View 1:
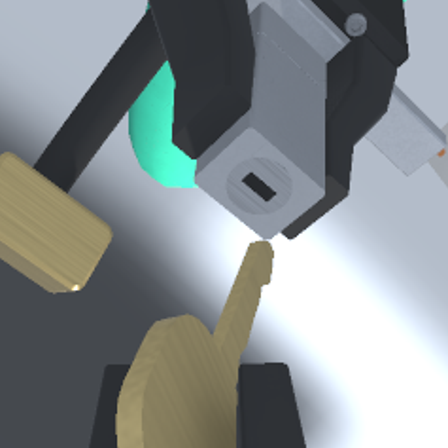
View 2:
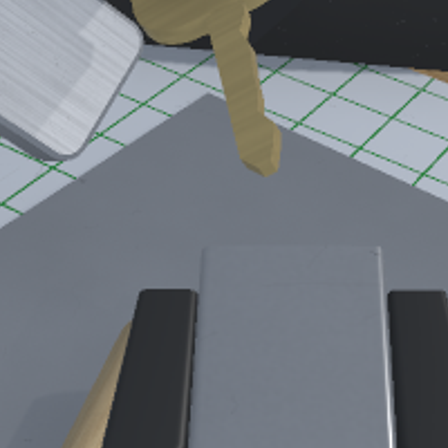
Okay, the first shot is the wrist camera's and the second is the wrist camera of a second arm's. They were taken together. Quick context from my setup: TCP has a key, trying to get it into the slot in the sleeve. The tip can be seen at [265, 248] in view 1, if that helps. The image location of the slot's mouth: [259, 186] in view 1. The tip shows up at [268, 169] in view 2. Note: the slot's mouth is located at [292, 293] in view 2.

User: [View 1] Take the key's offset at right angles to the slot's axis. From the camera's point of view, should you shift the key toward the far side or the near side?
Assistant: The far side
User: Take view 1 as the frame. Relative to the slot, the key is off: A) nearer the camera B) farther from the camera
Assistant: A
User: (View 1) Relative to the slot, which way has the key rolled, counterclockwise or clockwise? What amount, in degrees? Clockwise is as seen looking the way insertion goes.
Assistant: clockwise, 25.2°
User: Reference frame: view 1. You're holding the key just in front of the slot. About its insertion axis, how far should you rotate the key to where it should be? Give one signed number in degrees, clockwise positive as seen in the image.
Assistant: -25.2°
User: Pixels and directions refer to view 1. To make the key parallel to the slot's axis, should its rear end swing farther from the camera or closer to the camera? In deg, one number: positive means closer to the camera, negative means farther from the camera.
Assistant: -7.1
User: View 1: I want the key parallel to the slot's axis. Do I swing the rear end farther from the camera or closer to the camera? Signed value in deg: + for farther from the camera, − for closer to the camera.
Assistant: 7.1
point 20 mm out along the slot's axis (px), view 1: [253, 256]
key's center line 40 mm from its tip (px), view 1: [206, 407]
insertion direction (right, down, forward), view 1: [0.10, -0.75, 0.66]
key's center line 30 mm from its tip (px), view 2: [230, 27]
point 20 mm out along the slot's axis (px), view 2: [292, 168]
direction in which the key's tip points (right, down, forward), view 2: [0.19, 0.78, -0.59]
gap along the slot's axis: 26.8 mm
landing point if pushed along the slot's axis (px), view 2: [264, 331]
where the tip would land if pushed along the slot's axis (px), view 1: [272, 152]
